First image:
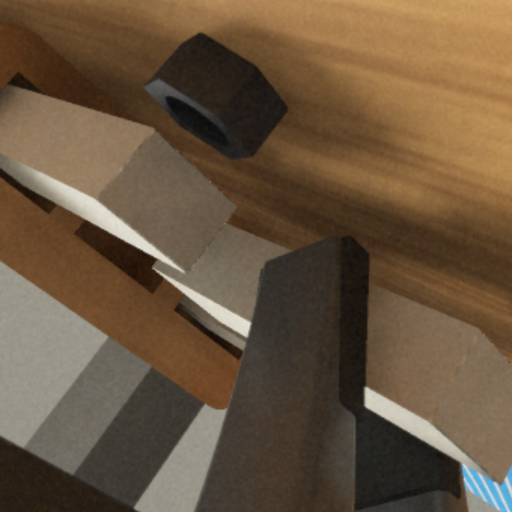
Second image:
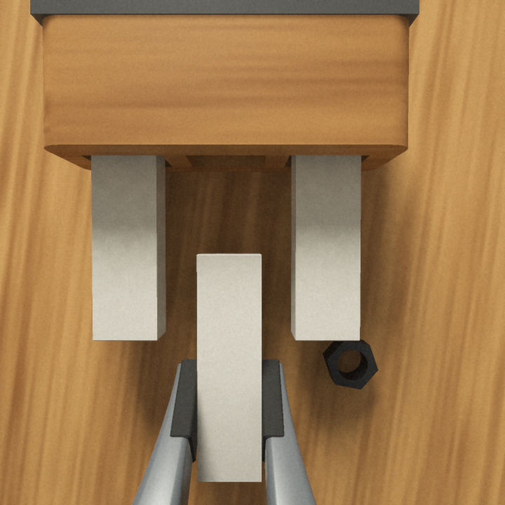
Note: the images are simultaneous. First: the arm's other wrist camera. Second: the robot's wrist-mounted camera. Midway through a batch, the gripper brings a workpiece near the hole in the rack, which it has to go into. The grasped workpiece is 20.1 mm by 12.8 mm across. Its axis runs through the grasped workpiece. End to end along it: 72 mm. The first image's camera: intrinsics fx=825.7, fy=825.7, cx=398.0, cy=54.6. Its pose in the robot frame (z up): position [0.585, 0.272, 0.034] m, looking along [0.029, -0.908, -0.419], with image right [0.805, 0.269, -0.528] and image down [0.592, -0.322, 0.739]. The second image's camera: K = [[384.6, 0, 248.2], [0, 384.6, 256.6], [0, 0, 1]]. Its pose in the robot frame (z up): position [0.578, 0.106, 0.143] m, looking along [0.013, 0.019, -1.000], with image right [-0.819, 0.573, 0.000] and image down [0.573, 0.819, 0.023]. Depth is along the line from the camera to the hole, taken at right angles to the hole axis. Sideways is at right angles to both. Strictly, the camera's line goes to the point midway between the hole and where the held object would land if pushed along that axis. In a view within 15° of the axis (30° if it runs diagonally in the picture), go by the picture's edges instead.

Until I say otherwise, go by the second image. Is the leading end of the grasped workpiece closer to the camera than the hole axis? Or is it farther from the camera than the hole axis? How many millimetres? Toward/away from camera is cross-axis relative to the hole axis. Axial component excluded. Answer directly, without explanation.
closer, 0.4 mm
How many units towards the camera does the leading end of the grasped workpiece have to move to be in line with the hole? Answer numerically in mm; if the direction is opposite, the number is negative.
-0.4
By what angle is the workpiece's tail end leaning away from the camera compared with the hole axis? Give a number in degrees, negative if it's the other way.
0
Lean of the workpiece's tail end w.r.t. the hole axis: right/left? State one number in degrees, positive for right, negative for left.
0
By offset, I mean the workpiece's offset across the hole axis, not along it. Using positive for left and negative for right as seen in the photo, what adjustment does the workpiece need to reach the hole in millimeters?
+0.9 mm
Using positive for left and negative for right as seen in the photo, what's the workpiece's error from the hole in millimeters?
-0.9 mm
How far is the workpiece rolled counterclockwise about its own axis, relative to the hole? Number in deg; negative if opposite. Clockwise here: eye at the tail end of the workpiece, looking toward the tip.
0
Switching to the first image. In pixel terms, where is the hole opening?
[141, 232]
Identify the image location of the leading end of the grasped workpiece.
[207, 266]
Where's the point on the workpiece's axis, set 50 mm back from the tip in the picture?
[379, 353]
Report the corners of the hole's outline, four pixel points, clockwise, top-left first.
[128, 167], [201, 230], [152, 294], [73, 233]
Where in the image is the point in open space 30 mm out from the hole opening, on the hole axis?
[211, 267]
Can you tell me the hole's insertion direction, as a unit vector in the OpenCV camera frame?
[-0.68, -0.08, 0.73]
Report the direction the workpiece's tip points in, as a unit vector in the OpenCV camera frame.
[-0.68, -0.07, 0.73]
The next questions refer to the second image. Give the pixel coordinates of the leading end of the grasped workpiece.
[230, 253]
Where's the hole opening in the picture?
[227, 161]
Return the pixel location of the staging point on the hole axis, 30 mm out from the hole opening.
[227, 253]
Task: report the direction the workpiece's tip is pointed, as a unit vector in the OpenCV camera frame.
[0.00, -1.00, -0.03]
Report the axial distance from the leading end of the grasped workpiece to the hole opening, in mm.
30.0 mm
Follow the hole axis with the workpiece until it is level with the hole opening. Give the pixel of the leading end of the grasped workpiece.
[230, 161]
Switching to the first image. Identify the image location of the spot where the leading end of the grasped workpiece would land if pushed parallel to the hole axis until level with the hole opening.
[137, 230]
